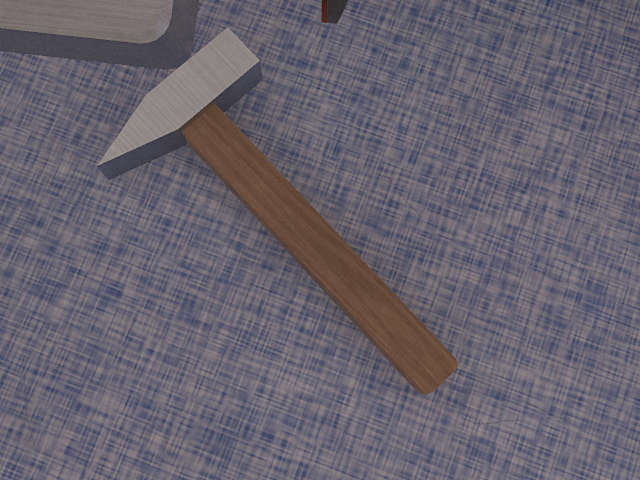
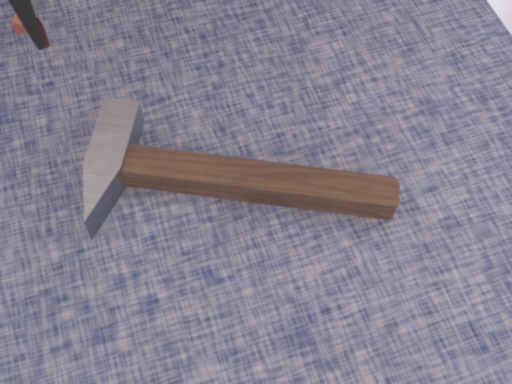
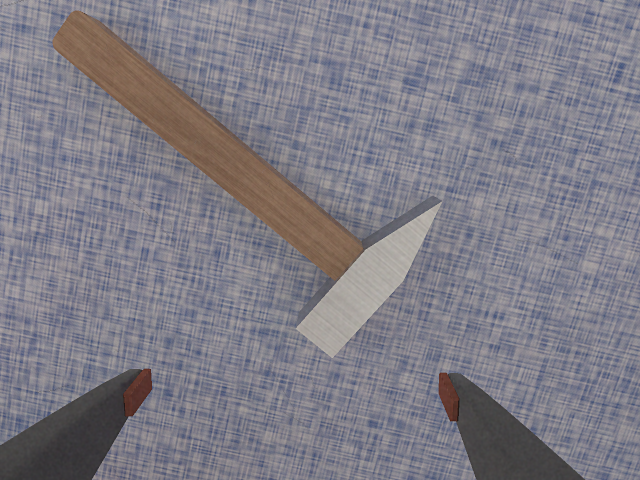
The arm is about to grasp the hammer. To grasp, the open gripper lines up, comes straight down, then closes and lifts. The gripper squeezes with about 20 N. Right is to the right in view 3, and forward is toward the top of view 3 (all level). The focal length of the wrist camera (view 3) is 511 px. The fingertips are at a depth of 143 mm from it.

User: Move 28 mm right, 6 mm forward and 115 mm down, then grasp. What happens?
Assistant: It's held firmly, and lifts cleanly.

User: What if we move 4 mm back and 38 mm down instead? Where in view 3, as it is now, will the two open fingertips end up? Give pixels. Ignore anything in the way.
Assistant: (189, 338) and (415, 341)

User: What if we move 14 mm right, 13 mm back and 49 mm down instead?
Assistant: (236, 350) and (448, 353)

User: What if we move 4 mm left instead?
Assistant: (137, 378) and (423, 382)

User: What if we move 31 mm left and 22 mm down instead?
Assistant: (79, 345) and (326, 348)

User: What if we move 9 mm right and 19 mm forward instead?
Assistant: (181, 314) and (476, 318)

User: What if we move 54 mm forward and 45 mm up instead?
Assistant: (44, 207) and (505, 210)
